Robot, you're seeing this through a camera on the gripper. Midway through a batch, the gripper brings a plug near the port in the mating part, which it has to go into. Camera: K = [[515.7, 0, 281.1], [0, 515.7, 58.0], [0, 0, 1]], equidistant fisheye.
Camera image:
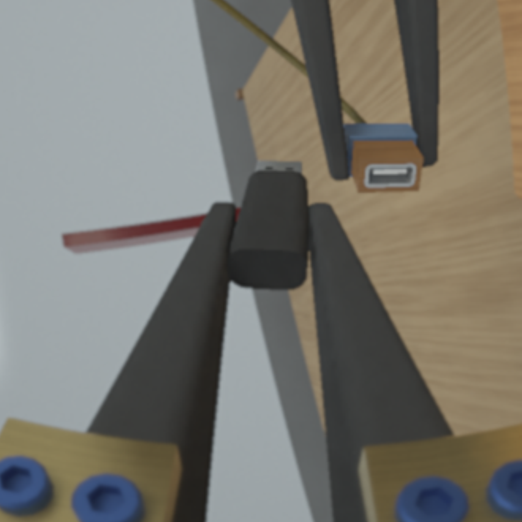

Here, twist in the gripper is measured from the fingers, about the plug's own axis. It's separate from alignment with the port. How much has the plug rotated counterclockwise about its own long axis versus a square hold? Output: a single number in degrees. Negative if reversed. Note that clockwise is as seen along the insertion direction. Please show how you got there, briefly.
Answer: Across its tip, its midline runs from (258, 167) to (302, 169)
Square in the fingers, that would run from (258, 167) to (302, 169)
So it's rolled about 0°
Answer: 0
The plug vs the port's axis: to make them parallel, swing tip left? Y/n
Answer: Yes
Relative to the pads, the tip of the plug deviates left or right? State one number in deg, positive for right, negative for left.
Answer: 3
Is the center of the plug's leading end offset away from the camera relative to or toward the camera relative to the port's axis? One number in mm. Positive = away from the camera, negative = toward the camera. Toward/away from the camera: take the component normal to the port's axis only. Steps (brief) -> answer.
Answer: Tip at (280, 168), port at (390, 175)
Gap along the axis ≈ 1.9 mm
Pushed straight in, it lands at (280, 165)
Its miss has a component of 37.4 px toward the camera
Scale that way ≈ 3.19 px/mm
Offset = 37.4 / 3.19 = 11.7 mm
Answer: -11.7
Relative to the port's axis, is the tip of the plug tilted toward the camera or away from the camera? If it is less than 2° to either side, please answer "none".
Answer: Away
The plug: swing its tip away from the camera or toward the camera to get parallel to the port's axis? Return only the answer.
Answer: Toward
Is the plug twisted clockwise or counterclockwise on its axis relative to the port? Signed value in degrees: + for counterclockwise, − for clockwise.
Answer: 0
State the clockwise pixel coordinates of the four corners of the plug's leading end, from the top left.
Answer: (258, 159), (302, 161), (302, 176), (257, 175)
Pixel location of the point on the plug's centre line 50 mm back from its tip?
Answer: (267, 268)
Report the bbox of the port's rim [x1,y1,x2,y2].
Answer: [367, 167, 413, 184]
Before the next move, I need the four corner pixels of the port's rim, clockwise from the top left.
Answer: (369, 167), (413, 167), (411, 183), (367, 184)
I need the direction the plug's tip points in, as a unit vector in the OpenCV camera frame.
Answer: [0.04, -0.17, 0.98]
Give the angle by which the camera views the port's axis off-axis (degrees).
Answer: 30°
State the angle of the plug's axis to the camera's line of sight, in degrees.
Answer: 22°
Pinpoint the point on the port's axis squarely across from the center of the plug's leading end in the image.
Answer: (391, 178)
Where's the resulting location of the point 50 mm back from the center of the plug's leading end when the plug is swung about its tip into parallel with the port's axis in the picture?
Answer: (282, 284)
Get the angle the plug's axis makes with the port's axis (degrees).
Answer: 5°
